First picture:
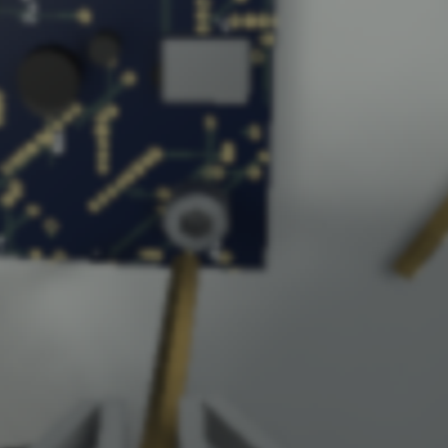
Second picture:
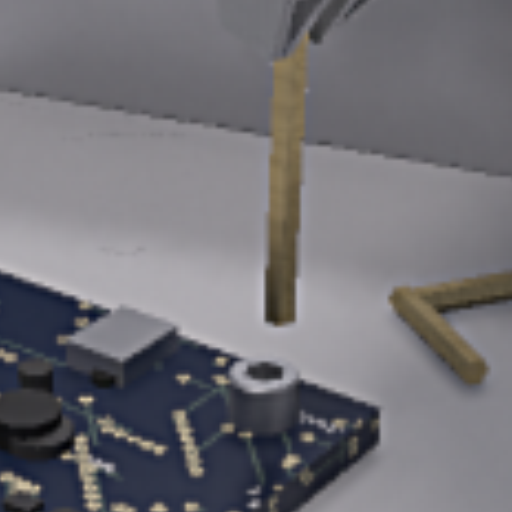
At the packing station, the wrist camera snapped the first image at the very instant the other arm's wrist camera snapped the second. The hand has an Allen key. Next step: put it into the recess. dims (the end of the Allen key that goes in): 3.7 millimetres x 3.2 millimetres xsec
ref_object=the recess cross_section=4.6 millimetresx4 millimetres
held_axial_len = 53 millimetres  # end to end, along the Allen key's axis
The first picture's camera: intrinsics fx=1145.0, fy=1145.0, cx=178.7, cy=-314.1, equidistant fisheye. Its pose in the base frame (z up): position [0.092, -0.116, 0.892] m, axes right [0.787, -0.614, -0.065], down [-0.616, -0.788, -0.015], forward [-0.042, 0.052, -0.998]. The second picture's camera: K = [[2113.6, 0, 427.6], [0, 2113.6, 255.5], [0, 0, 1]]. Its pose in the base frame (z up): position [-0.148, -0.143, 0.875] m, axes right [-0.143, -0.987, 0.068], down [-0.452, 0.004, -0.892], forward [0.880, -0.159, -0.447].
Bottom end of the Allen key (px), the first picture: (186, 265)
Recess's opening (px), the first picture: (195, 224)
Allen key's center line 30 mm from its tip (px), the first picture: (165, 409)
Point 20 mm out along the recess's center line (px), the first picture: (185, 303)
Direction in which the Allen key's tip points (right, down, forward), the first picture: [0.07, 0.01, 1.00]
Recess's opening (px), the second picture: (264, 371)
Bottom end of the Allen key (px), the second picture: (279, 319)
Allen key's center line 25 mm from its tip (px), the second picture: (288, 98)
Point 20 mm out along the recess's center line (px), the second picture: (271, 202)
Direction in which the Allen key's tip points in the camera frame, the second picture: [-0.07, 0.89, 0.45]
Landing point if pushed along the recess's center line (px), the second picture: (276, 380)
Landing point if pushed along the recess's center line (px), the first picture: (189, 238)
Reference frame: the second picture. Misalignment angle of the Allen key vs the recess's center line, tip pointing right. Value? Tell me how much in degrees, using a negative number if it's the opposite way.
0
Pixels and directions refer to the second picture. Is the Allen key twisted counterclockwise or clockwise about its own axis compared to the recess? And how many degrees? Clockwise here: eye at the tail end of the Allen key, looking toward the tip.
Unclear from this view: probably between 19° clockwise and 17° counterclockwise. I'd look again from closer, or from another side.
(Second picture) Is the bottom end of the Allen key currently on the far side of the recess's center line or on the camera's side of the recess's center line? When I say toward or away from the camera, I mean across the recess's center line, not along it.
Camera's side
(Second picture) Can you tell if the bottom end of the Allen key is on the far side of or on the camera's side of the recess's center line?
Camera's side
